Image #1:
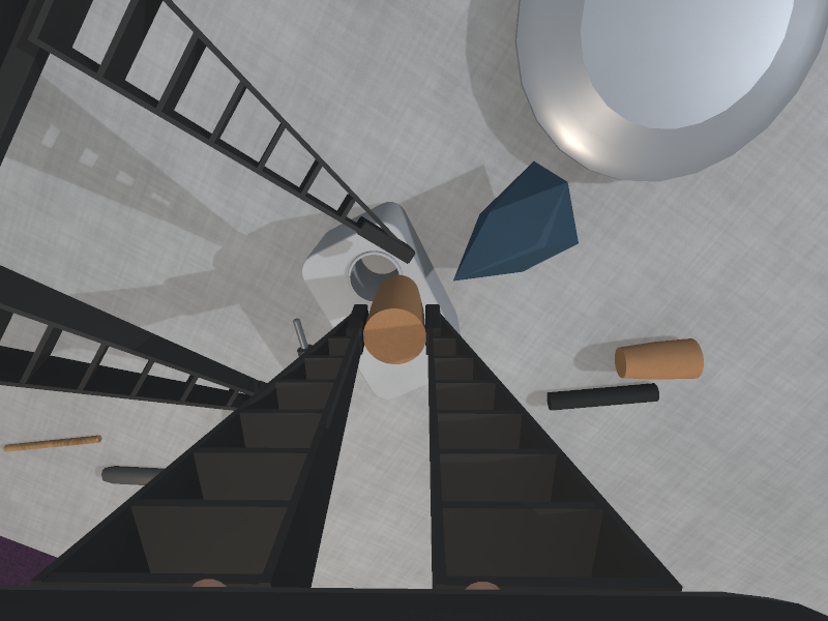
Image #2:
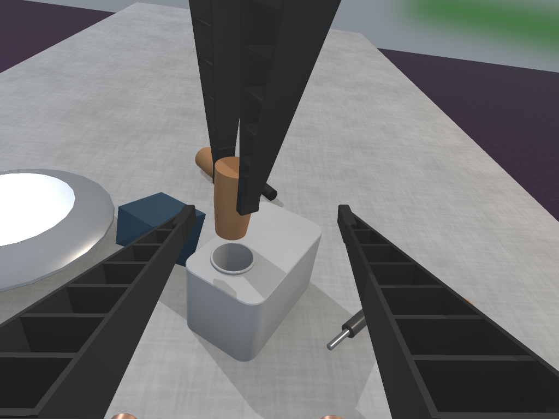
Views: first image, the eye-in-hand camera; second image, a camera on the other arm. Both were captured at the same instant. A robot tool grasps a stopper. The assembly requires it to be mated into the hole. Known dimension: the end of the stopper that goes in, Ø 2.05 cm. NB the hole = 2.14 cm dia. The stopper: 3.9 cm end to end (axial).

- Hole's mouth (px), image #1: (374,278)
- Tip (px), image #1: (398,293)
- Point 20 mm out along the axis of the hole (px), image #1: (370,295)
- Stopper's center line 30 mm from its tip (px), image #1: (395,325)
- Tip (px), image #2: (230,230)
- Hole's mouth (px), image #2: (233,256)
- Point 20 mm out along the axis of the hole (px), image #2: (235,227)
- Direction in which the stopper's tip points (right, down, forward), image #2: [-0.16, 0.81, 0.56]
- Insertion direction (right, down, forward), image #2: [-0.13, 0.80, 0.58]
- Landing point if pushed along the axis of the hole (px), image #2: (230,242)
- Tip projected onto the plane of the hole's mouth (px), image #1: (399,286)

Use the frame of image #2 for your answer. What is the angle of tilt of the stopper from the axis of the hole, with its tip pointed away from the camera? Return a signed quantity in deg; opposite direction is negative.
-1

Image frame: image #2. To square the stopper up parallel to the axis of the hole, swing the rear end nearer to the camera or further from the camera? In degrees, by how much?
Nearer, 1 degree

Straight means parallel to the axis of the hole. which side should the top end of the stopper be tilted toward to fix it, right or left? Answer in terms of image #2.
left

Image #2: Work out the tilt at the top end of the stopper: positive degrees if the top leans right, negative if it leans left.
+2°

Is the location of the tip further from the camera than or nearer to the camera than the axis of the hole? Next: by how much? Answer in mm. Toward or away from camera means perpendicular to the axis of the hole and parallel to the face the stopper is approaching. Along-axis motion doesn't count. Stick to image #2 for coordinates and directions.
Further, 11 mm

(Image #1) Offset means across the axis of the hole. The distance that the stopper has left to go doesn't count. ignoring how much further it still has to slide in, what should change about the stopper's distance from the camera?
make it closer

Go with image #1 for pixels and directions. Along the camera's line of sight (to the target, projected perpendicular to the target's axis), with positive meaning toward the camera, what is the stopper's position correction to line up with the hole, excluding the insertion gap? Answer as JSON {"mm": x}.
{"mm": 1}
